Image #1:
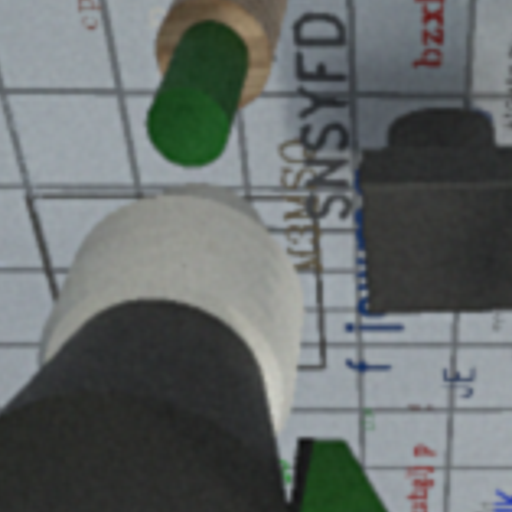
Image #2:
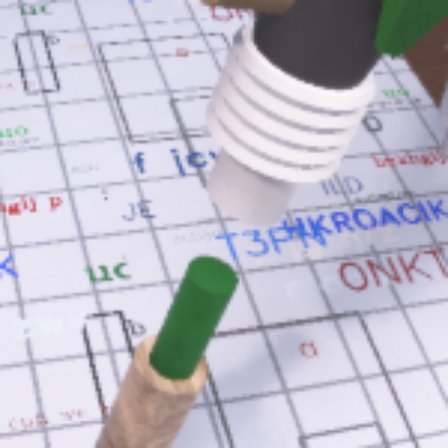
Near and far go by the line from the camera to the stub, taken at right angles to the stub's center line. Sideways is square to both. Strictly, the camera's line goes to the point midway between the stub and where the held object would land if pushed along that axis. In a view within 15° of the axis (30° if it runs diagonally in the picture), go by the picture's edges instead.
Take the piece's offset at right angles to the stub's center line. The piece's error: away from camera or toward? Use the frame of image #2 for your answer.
Toward the camera.

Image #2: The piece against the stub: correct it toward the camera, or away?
away
